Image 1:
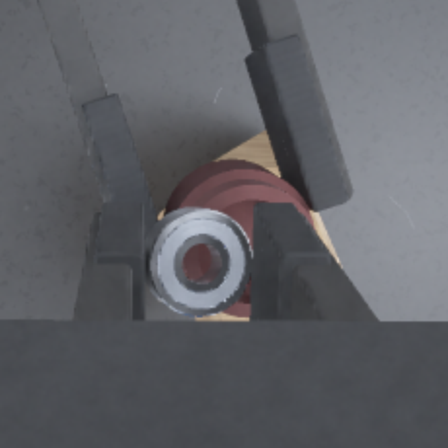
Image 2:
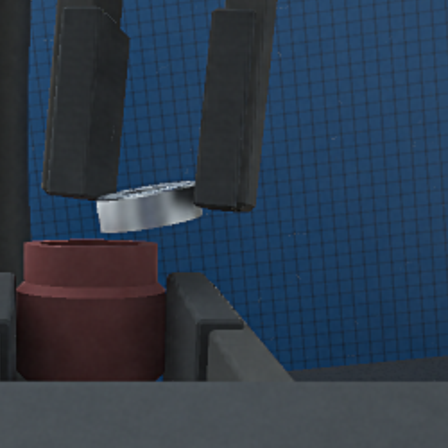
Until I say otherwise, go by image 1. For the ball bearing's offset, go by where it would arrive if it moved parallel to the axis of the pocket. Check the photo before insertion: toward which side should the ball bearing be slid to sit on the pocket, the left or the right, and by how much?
The right, 10.6 mm
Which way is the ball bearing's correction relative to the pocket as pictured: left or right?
Right
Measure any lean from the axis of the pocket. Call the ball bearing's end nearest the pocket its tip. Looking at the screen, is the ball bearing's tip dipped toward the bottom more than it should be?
Yes
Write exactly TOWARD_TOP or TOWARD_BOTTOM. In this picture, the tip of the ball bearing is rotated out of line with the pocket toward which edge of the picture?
TOWARD_BOTTOM
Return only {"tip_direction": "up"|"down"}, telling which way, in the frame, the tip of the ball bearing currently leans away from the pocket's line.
{"tip_direction": "down"}
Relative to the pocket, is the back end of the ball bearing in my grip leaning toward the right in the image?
Yes
